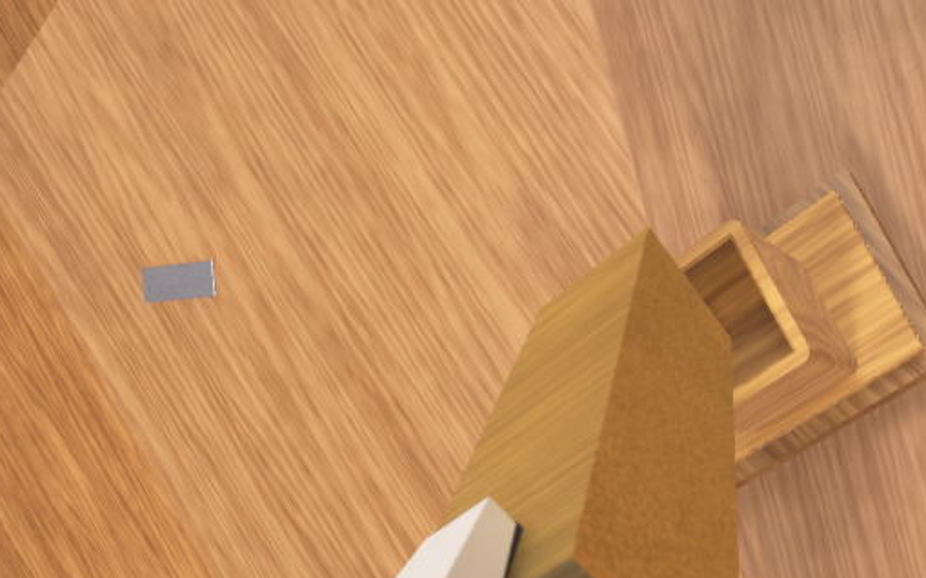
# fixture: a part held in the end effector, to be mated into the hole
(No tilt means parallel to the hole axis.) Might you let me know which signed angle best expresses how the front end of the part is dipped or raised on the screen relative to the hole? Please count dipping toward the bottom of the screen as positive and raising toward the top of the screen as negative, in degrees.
-20.7°
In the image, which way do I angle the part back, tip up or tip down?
Tip down
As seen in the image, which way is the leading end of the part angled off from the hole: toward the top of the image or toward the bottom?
top
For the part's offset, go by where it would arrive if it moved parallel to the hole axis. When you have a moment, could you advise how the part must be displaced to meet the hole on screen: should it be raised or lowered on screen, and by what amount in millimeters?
Raised, 2.8 mm
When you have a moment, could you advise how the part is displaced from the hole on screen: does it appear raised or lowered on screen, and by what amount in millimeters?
Lowered, 2.8 mm
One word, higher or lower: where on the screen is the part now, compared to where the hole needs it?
lower
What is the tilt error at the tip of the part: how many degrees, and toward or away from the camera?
25.4° away from the camera
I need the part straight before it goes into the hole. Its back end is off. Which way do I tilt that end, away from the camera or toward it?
Away from the camera.
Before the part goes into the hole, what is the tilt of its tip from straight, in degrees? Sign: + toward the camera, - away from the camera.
-25.4°
